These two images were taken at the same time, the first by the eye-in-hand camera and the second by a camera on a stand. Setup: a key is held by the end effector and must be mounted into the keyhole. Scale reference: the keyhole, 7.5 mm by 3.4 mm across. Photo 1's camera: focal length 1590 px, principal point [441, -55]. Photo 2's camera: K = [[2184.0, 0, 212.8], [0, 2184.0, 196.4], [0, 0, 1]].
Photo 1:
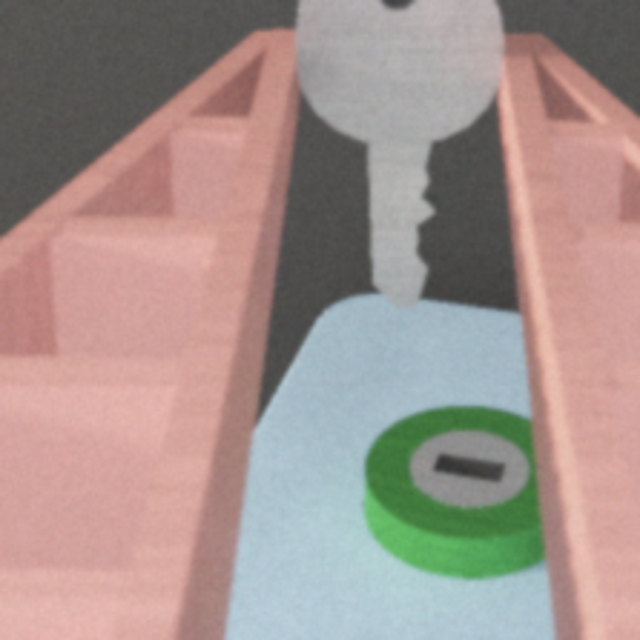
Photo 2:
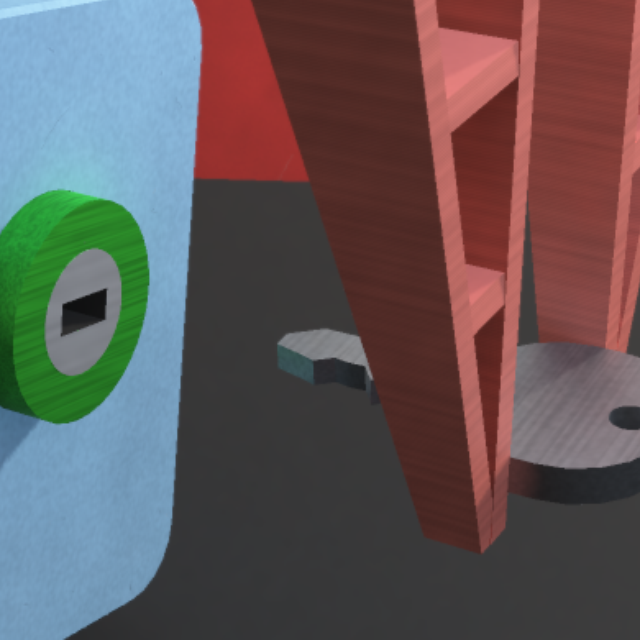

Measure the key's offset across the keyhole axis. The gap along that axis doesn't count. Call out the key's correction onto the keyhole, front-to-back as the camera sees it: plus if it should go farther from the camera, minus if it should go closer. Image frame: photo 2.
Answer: -7.7 mm
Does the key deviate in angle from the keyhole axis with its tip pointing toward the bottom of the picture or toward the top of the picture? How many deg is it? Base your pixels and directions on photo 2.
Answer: Down, 1°
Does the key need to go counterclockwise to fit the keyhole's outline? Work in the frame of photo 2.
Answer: No
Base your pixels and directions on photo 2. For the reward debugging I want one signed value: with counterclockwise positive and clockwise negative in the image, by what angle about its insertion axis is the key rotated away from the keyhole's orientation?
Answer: 14°
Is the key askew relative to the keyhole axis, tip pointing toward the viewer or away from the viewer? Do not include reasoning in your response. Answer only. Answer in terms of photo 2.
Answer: Toward
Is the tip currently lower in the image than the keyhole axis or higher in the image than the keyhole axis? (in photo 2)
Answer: Higher
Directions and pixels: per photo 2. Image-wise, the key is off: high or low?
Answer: High
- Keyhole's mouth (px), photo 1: [469, 467]
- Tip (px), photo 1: [406, 300]
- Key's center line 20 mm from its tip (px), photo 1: [402, 129]
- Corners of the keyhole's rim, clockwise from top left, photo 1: [439, 452], [506, 463], [500, 483], [431, 471]
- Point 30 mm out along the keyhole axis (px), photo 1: [477, 221]
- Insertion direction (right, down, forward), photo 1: [-0.02, 0.95, 0.32]
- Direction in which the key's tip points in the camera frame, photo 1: [0.02, 0.95, 0.32]
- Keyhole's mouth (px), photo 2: [83, 312]
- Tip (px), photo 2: [282, 350]
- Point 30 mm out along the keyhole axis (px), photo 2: [347, 382]
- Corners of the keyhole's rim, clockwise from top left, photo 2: [62, 304], [106, 287], [105, 319], [60, 337]
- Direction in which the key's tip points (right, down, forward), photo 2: [-0.86, -0.18, 0.48]
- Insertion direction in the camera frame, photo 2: [-0.84, -0.19, 0.51]
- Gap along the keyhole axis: 18.6 mm
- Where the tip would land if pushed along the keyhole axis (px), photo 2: [127, 310]
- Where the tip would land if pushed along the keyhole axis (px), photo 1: [404, 447]
